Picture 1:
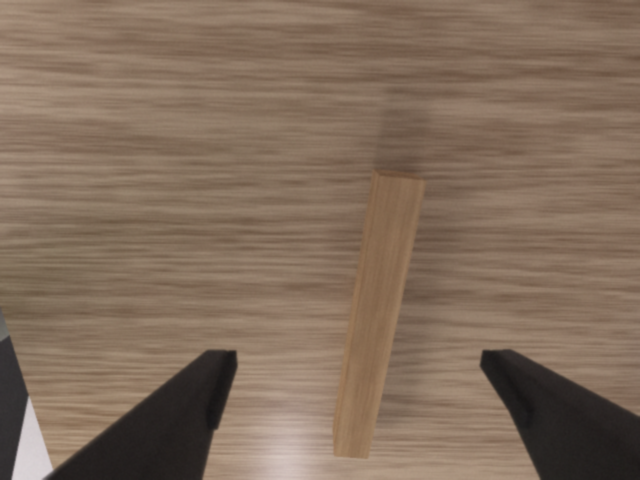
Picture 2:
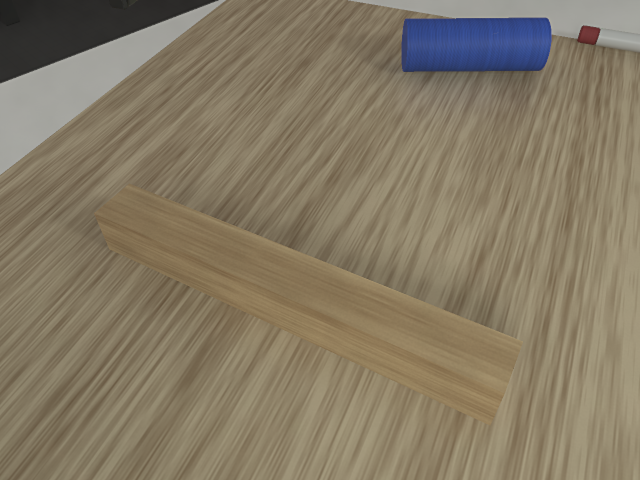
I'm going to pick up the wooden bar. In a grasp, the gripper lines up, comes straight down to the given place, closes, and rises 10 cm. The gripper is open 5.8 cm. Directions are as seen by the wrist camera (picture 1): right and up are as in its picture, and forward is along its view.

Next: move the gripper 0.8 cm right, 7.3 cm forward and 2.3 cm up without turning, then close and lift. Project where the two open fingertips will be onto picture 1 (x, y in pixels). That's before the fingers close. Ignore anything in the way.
(294, 251) and (423, 251)

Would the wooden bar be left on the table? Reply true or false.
true

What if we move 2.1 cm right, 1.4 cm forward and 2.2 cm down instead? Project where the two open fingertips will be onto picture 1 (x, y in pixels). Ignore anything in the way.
(325, 420) and (533, 420)

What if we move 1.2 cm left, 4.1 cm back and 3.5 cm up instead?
(55, 178) and (535, 179)
